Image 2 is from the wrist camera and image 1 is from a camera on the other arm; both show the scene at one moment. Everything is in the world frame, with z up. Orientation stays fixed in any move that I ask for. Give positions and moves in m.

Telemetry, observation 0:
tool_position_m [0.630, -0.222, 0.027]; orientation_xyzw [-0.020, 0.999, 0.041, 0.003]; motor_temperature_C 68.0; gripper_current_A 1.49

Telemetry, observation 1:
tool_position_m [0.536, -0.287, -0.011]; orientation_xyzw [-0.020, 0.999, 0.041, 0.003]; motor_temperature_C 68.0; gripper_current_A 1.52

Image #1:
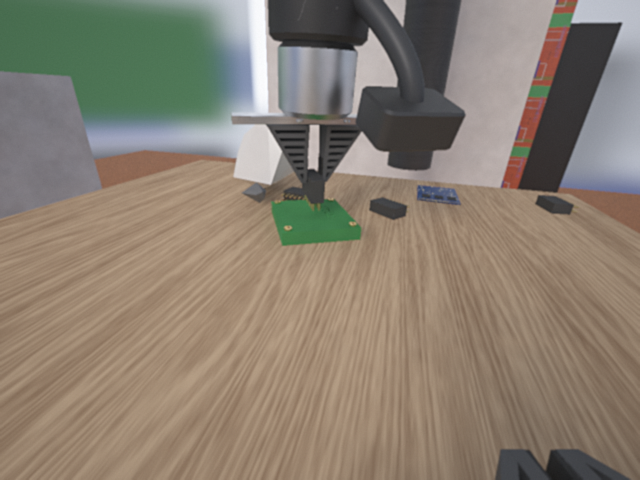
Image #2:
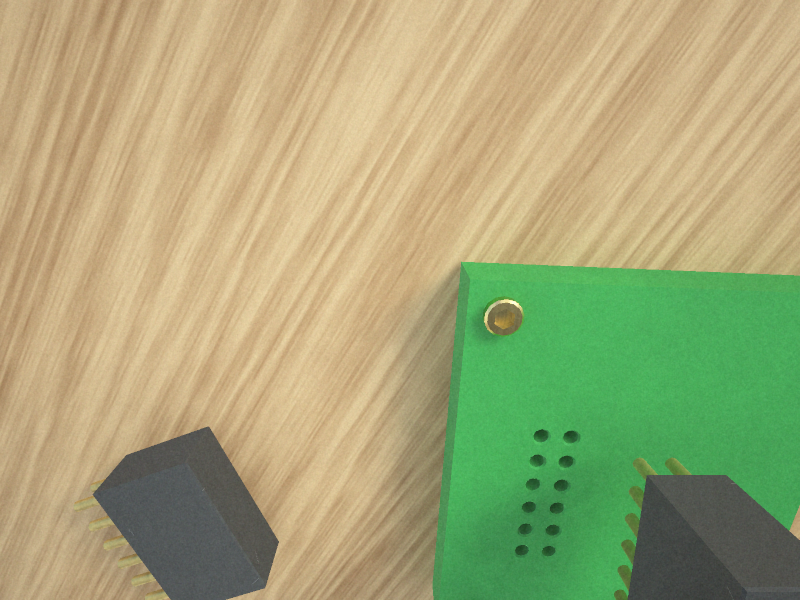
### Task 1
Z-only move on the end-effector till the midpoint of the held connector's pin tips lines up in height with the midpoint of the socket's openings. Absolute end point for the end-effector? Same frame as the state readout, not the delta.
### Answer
[0.536, -0.287, -0.019]
